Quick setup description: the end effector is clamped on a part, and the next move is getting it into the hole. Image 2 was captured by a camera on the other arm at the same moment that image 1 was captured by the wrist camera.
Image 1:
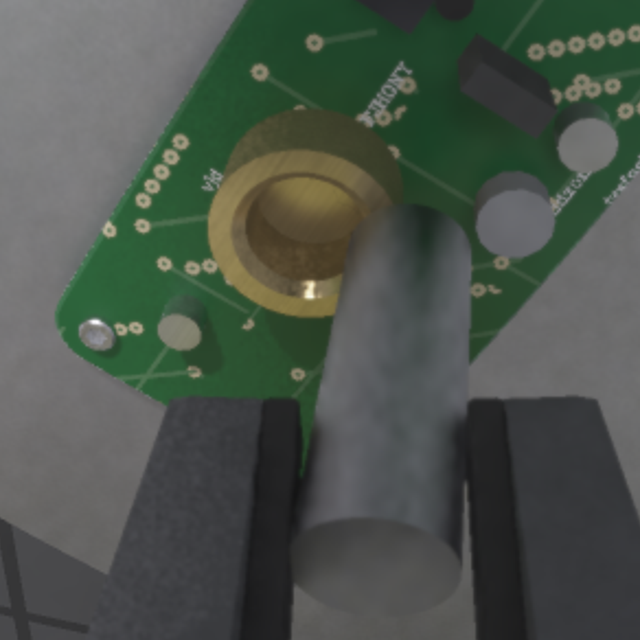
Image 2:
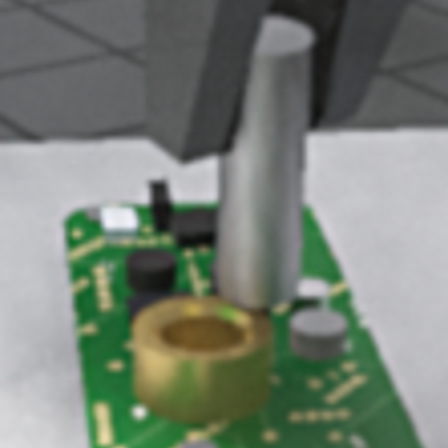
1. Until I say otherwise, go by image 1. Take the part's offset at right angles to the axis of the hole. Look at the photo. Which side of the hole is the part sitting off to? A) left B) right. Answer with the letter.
B

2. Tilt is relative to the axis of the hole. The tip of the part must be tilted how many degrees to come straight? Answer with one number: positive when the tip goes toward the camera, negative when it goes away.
-5°

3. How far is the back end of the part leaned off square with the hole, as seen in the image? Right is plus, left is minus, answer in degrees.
-3°

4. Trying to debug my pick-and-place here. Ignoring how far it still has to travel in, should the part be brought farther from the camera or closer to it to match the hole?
Farther
